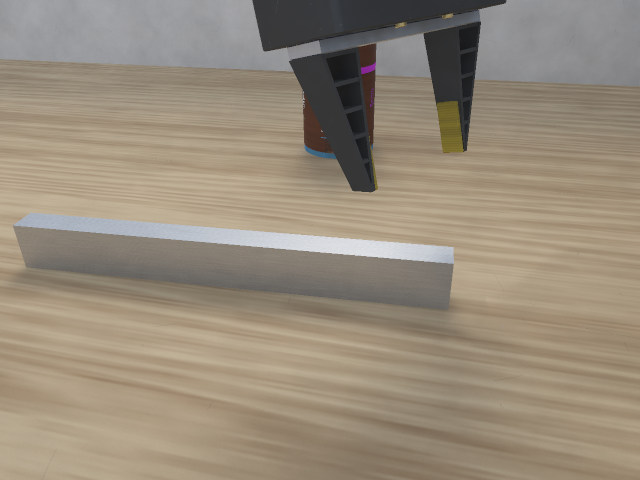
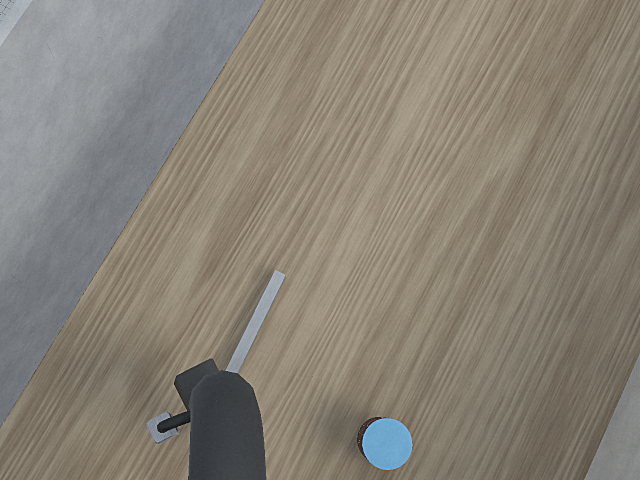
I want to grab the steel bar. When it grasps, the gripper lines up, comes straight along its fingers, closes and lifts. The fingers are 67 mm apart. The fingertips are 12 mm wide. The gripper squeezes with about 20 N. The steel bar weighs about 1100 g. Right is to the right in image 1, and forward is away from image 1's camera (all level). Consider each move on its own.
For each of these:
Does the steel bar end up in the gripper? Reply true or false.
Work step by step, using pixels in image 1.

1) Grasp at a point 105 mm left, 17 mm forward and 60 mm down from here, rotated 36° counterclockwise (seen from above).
Open fingertips: (203, 288) and (242, 229)
Their height above the table: 16 mm
Way in: clear.
The fingers overlap it by 16 mm from their tips.
Width at the pads: 17 mm
Once gripped, the pads press on it head-on.
Weight: about 1100 g
Center of mass: (225, 257)
The pads can hold that.
Answer: true

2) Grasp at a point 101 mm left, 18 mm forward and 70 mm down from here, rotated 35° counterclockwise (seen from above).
Open fingertips: (212, 301) and (250, 242)
Their height above the table: 6 mm
Way in: clear.
The fingers overlap it by 26 mm from their tips.
Width at the pads: 17 mm
Once gripped, the pads press on it head-on.
Weight: about 1100 g
Center of mass: (225, 257)
The pads can hold that.
Answer: true

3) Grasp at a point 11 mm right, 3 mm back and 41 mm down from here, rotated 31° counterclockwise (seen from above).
Open fingertips: (423, 275) and (435, 215)
Their height above the table: 35 mm
Way in: clear.
Between the pads: nothing. They close 4 mm short of it.
Answer: false

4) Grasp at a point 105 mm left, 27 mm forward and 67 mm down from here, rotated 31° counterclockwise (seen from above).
Open fingertips: (204, 287) and (248, 232)
Their height above the table: 9 mm
Way in: clear.
The fingers overlap it by 23 mm from their tips.
Width at the pads: 17 mm
Once gripped, the pads press on it head-on.
Weight: about 1100 g
Center of mass: (225, 257)
The pads can hold that.
Answer: true

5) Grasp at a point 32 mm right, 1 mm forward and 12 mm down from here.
Open fingertips: (433, 210) and (506, 172)
Their height above the table: 64 mm
Way in: clear.
Between the pads: nothing. They close 34 mm short of it.
Answer: false
